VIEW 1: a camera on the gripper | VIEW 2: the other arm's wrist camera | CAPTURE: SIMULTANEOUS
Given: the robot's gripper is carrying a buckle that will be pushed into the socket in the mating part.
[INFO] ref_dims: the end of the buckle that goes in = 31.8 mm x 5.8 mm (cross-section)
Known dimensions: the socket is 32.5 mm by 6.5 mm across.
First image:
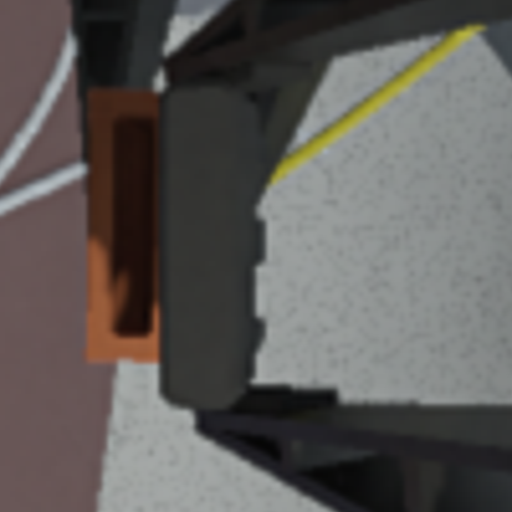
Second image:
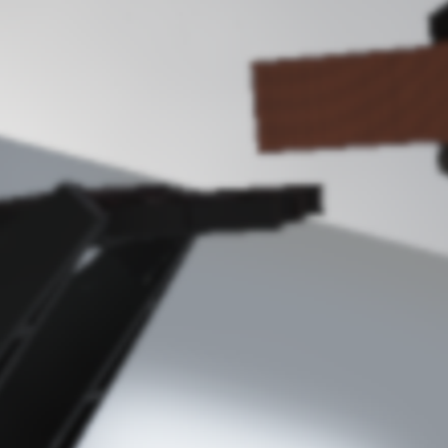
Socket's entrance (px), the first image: [133, 227]
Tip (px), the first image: [247, 241]
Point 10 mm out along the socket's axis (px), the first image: [120, 227]
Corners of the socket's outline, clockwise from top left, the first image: [113, 115], [157, 115], [153, 337], [109, 336]
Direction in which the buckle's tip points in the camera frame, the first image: [0.24, -0.09, 0.97]
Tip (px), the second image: [301, 205]
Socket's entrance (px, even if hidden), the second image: [291, 105]
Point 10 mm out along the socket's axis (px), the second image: [233, 109]
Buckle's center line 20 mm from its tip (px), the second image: [189, 210]
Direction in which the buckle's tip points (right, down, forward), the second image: [0.96, -0.06, -0.26]
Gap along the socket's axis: 0.2 mm
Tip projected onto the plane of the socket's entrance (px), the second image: [302, 205]
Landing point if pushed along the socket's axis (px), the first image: [247, 241]
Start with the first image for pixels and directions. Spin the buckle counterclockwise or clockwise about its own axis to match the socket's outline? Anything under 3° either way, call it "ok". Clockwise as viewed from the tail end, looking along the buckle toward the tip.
ok
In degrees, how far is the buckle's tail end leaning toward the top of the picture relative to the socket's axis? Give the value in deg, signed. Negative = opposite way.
0
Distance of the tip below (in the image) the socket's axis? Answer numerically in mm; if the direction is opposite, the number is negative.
2.0
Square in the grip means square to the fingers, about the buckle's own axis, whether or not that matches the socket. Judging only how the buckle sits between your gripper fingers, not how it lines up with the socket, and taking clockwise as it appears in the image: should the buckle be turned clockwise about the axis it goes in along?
No
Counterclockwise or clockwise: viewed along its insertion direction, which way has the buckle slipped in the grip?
It has slipped clockwise in the grip.
